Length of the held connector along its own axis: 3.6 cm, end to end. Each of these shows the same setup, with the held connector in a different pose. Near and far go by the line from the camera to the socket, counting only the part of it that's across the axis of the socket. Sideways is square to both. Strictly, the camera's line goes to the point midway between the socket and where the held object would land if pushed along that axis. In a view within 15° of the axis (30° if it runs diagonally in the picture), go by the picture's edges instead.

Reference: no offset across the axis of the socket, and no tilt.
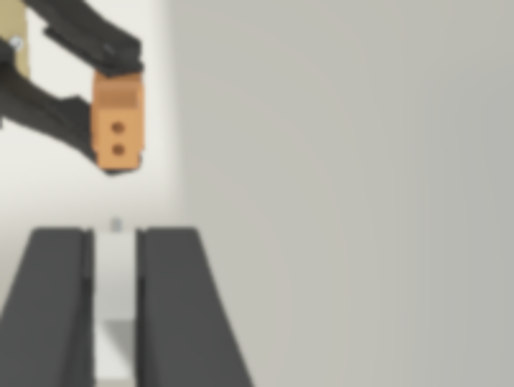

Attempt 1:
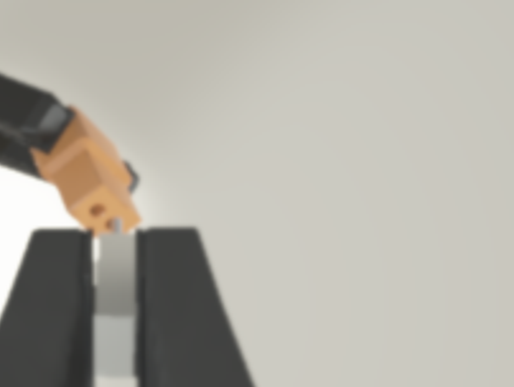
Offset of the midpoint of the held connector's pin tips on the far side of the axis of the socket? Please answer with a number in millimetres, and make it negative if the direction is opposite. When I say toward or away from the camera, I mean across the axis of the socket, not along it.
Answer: -1.3
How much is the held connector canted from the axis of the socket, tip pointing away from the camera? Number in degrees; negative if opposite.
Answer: 20
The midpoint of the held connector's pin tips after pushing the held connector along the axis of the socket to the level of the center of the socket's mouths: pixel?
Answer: [106, 211]

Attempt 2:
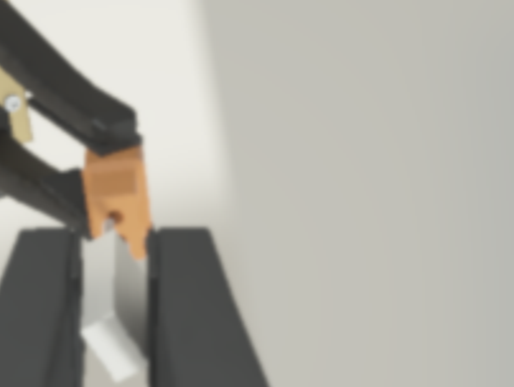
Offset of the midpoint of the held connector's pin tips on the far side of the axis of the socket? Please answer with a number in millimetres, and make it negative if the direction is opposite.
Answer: -1.5
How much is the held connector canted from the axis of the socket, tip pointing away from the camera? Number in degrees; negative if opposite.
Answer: 0
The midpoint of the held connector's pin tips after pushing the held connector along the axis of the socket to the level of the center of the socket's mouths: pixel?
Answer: [116, 223]

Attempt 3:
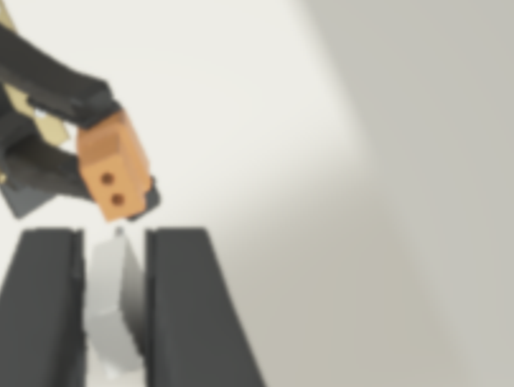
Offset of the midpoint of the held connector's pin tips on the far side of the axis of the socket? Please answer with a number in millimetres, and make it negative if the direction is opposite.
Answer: -2.6
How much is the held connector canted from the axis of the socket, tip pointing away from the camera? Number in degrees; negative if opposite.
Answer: 4
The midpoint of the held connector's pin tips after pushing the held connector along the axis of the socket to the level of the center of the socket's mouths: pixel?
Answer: [124, 178]

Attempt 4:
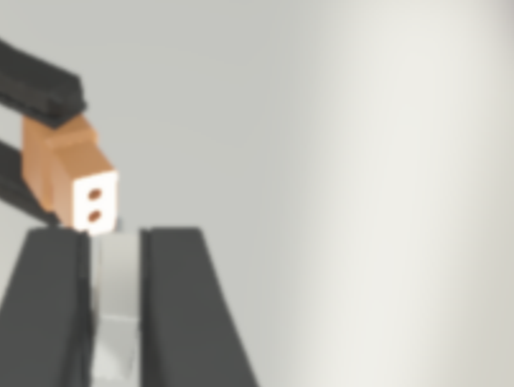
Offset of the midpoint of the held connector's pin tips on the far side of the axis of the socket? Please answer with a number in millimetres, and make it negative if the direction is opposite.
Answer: -0.3
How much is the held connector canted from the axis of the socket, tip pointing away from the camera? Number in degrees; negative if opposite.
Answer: 22
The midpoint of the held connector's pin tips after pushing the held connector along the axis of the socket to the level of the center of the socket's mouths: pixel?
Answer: [94, 204]
